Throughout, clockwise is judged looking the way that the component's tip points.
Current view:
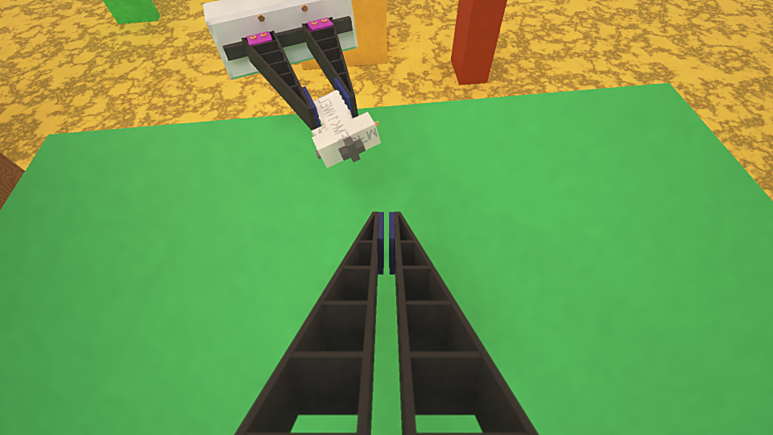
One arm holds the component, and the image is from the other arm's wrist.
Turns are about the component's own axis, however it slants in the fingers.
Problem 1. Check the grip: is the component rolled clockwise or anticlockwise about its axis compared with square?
Clockwise
